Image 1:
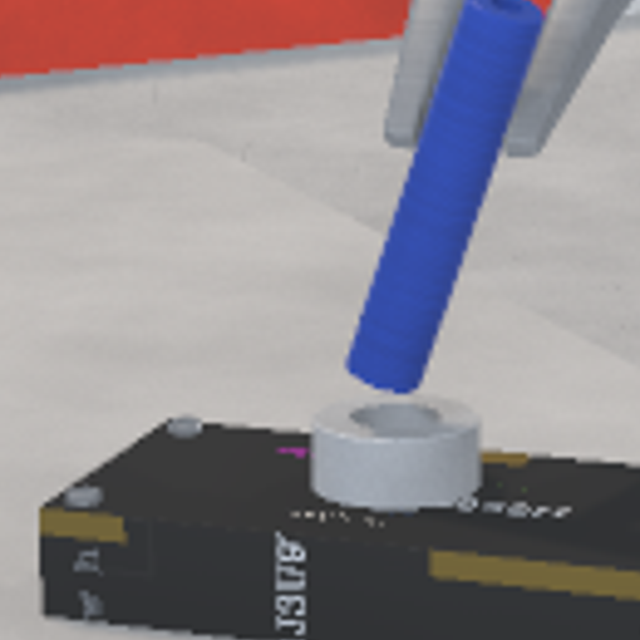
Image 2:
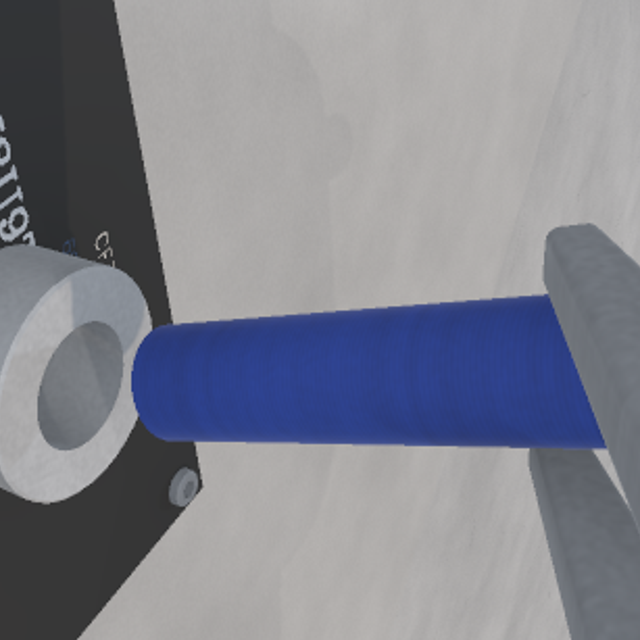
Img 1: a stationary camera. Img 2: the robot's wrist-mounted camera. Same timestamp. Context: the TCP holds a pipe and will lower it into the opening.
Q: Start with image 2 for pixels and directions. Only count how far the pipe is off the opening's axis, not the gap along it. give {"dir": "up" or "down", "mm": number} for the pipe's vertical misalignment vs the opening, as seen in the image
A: {"dir": "up", "mm": 3.6}
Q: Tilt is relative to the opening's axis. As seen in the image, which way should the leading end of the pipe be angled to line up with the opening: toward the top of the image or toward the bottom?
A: top
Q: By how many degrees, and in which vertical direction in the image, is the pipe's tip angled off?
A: 15° down
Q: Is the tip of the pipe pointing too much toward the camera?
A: No
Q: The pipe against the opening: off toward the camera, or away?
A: away
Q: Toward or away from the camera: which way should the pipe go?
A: Toward the camera
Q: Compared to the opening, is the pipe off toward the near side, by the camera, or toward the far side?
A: Toward the far side, 3.5 mm.
